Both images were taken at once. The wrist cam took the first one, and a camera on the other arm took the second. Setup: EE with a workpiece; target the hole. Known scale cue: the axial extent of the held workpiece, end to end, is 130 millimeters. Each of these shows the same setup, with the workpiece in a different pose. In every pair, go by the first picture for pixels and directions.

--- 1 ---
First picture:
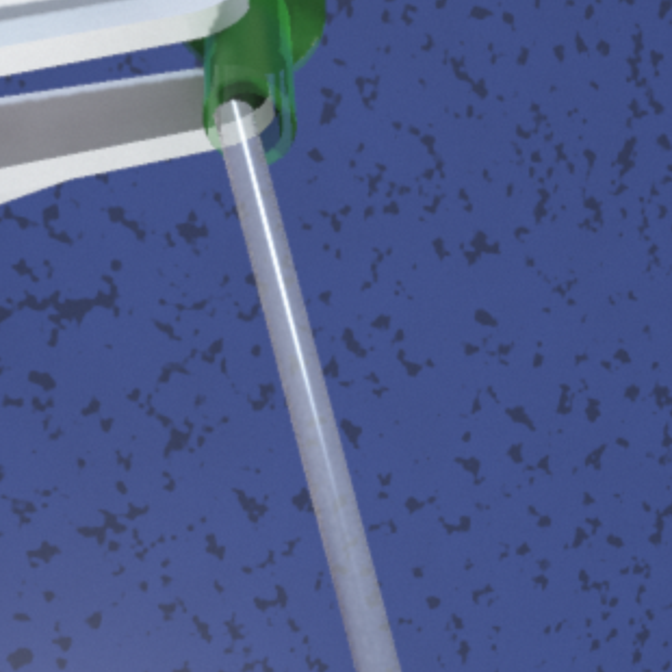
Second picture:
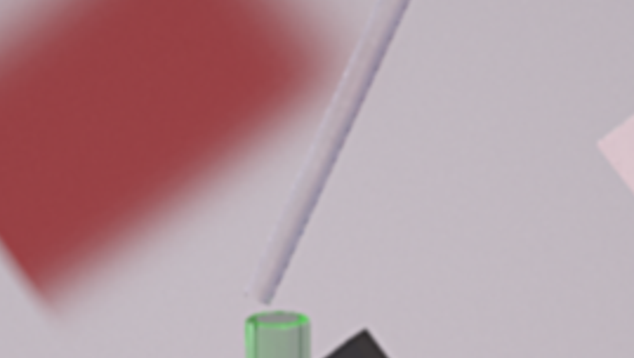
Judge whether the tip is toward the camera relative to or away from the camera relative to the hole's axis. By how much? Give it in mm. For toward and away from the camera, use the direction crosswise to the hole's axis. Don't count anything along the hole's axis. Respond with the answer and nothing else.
3.4 mm toward
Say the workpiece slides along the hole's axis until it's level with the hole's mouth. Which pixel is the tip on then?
(233, 98)

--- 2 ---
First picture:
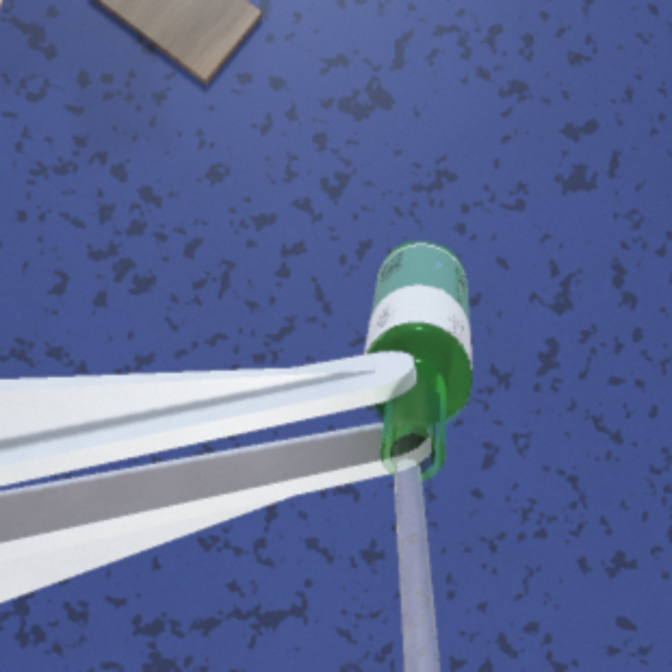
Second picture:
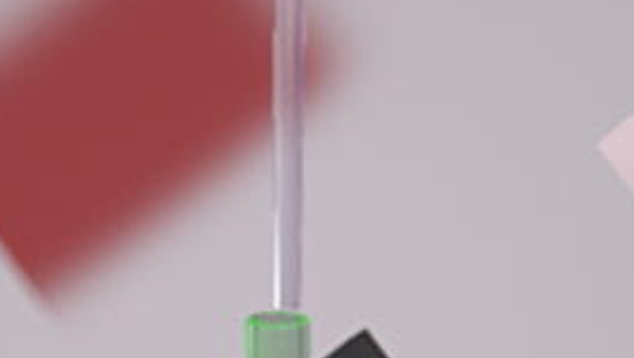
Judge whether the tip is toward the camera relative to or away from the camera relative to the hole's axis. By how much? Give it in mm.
2.3 mm away
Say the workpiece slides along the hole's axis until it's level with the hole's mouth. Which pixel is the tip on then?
(407, 465)
